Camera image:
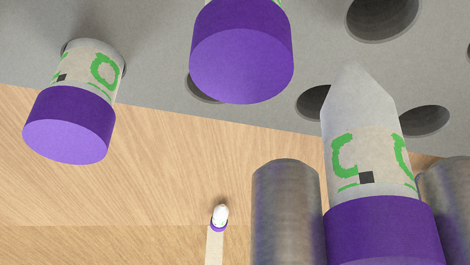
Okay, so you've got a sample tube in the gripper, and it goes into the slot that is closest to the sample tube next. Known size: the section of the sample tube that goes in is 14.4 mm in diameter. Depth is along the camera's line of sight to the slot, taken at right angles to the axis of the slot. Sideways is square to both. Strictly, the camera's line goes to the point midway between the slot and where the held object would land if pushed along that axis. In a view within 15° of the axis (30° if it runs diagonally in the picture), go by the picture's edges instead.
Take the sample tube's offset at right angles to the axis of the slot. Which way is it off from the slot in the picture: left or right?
Left
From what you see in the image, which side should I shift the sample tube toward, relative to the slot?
The right
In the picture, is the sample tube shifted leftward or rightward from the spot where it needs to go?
It's shifted leftward.
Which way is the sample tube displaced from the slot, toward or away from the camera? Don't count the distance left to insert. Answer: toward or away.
away
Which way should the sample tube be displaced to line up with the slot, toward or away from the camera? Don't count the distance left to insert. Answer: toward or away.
toward
